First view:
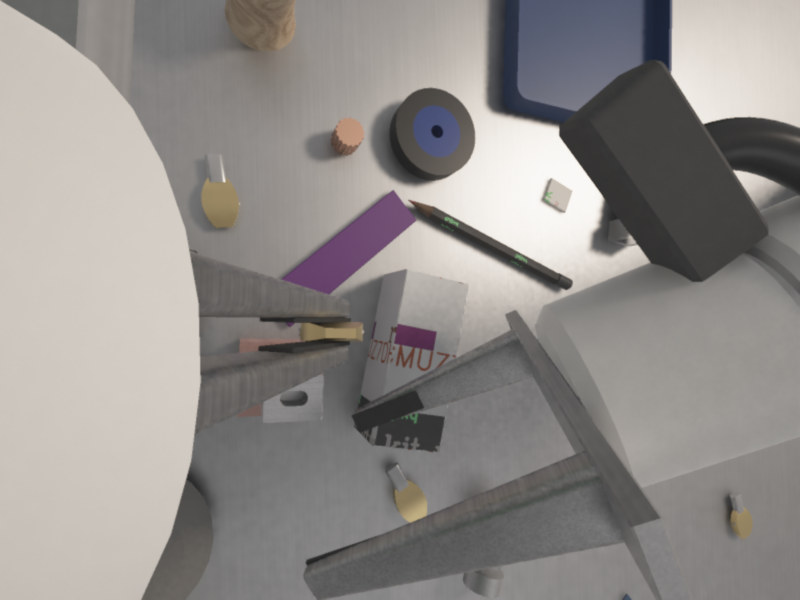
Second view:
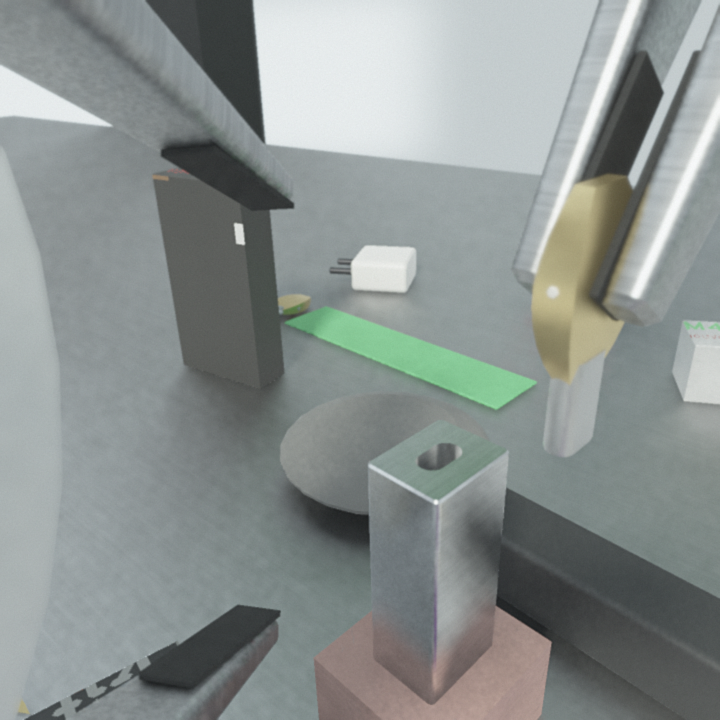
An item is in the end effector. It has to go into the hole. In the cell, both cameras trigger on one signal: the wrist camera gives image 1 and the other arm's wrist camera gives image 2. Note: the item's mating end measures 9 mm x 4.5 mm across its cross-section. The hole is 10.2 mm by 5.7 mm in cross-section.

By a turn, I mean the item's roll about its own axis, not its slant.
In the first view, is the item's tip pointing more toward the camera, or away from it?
Away
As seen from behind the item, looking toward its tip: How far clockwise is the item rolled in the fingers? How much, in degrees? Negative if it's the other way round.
0
